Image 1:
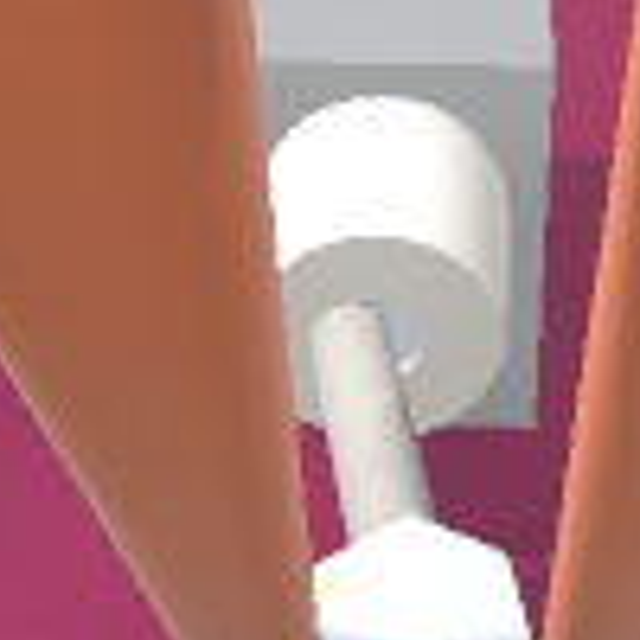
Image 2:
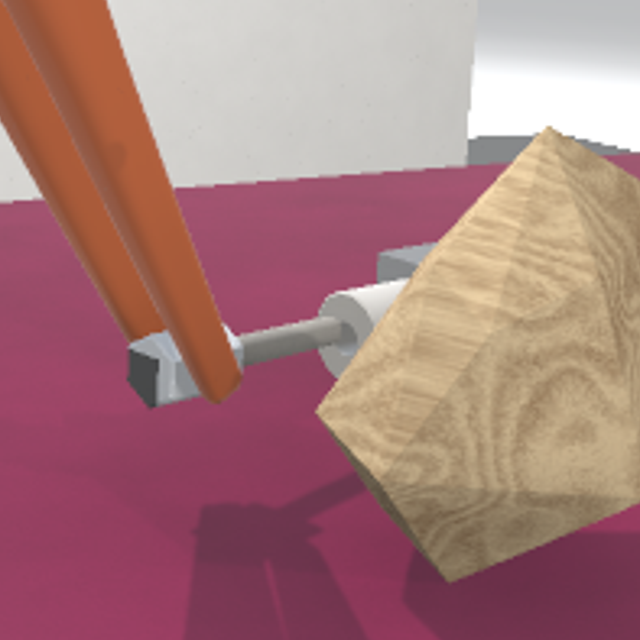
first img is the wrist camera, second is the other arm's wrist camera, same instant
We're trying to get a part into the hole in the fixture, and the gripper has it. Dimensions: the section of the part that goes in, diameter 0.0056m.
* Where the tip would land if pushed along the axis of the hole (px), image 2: (339, 328)
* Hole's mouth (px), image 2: (345, 339)
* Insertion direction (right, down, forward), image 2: [0.72, -0.10, 0.69]
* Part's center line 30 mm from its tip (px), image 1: (409, 599)
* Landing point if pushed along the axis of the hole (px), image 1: (350, 319)
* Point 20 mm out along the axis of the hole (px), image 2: (263, 357)
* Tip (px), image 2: (330, 330)
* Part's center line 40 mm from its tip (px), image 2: (178, 365)
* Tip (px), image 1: (349, 339)
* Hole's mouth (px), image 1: (376, 340)
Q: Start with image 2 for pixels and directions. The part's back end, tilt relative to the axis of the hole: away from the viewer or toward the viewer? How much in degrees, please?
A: Toward, 9.4 degrees
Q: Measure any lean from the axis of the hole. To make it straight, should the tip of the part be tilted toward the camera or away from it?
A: The tip should be tilted 9.4° toward the camera.
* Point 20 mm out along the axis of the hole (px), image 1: (367, 516)
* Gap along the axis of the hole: 2.4 mm
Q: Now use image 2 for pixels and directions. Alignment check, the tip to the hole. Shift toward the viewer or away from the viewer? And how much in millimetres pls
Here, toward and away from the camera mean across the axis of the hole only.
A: Toward, 1.0 mm
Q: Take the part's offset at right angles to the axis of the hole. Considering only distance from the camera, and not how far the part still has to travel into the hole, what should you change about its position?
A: Move it closer to the camera
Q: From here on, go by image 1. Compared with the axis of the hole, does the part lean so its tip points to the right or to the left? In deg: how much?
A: Left, 8.7 degrees
